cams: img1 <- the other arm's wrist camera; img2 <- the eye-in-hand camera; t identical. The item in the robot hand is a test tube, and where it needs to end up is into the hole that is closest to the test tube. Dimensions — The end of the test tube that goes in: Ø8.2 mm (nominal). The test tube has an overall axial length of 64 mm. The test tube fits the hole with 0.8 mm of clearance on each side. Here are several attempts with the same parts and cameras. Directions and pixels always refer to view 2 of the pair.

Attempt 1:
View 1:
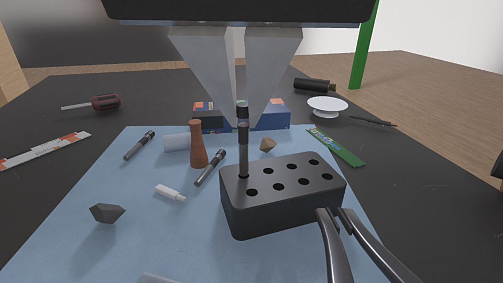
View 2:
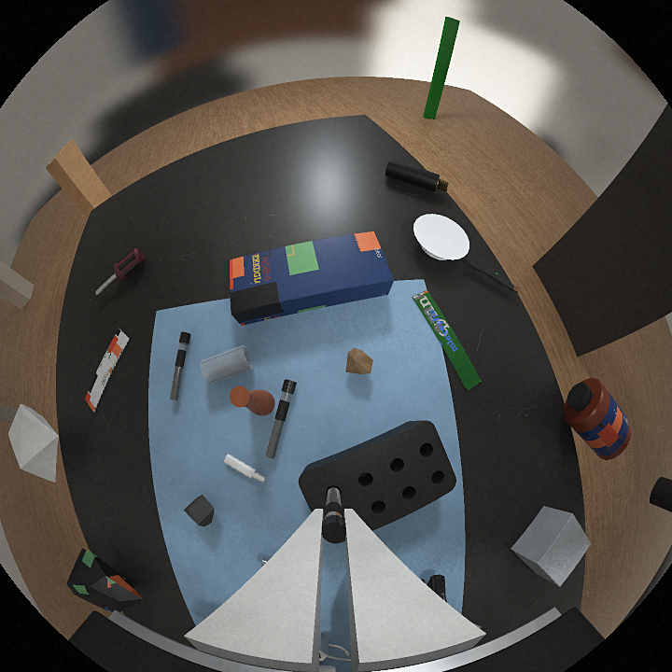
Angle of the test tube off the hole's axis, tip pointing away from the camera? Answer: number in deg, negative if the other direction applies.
0
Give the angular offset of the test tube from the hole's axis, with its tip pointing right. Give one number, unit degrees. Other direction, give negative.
0

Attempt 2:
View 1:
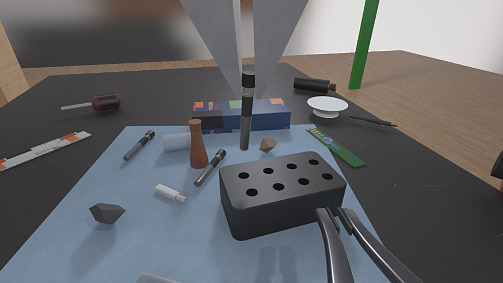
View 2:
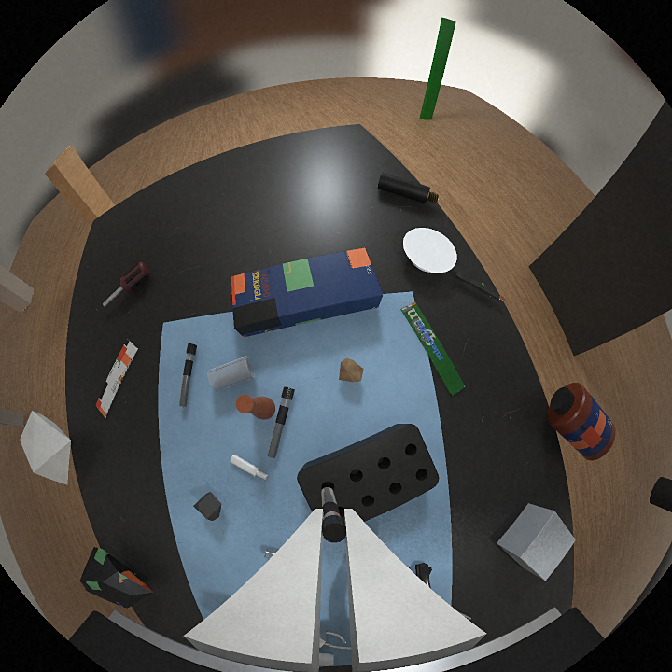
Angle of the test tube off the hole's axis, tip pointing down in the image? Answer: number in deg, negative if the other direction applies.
0
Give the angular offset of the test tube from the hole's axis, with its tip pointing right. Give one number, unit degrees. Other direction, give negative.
-4

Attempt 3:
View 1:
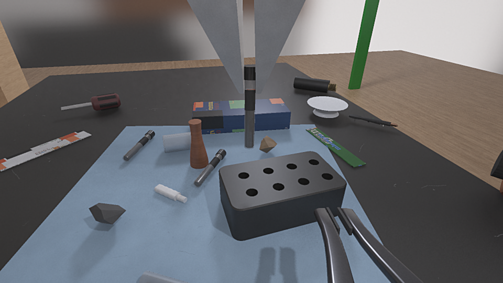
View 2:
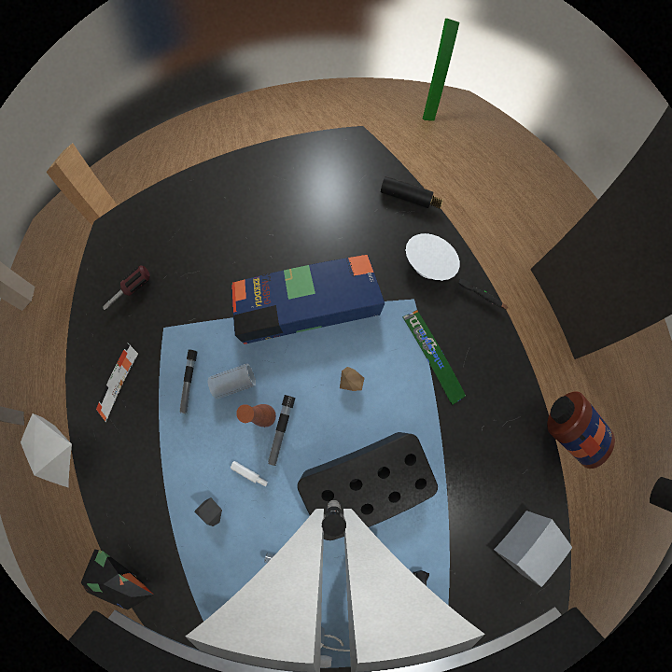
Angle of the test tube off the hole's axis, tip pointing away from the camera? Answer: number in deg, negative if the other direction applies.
+11
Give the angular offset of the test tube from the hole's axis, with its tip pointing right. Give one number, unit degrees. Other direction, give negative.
+1

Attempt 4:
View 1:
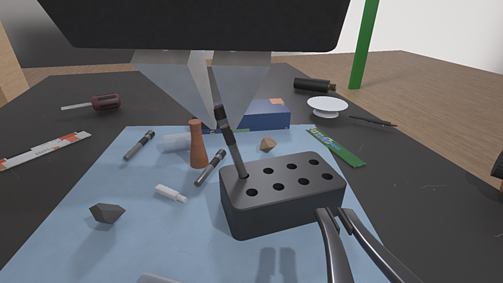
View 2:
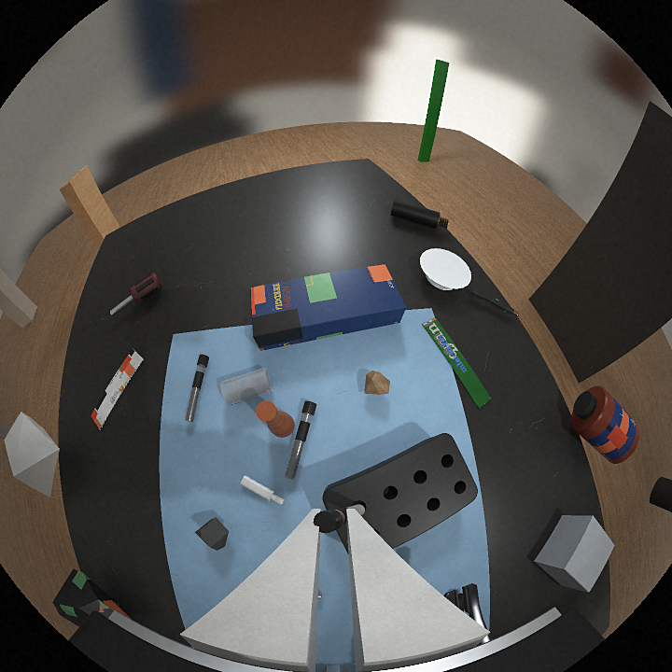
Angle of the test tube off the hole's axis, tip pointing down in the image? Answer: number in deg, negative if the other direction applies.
+5
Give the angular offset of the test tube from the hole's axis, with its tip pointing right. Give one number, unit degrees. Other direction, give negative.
+18
